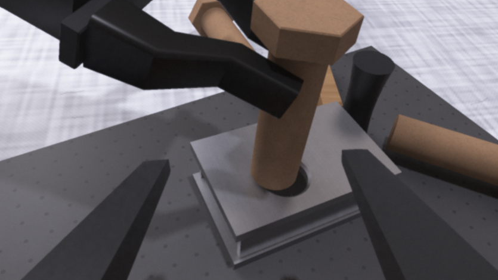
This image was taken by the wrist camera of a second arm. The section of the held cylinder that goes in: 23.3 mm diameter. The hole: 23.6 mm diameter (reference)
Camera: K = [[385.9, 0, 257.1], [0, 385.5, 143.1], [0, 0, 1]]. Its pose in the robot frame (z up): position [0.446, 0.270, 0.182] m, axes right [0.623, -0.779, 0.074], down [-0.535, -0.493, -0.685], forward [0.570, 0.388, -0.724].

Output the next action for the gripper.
Move the held cylinder 6 mm right and 1 mm to the near side. Then push it straight in.

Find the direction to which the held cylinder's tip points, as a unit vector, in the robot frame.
[-0.04, 0.01, -1.00]

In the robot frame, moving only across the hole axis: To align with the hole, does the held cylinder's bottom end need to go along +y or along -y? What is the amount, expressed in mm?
-y, 6 mm

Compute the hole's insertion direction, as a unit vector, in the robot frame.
[0.00, 0.00, -1.00]
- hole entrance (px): [285, 175]
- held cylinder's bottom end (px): [273, 171]
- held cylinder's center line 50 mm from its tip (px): [291, 91]
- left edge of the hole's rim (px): [261, 171]
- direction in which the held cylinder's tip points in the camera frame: [-0.11, 0.70, 0.70]
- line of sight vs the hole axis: 40 degrees

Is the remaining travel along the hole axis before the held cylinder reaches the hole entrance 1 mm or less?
yes
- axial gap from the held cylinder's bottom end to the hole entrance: 1 mm
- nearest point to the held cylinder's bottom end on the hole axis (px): [285, 174]
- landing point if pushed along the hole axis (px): [273, 172]
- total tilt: 3 degrees
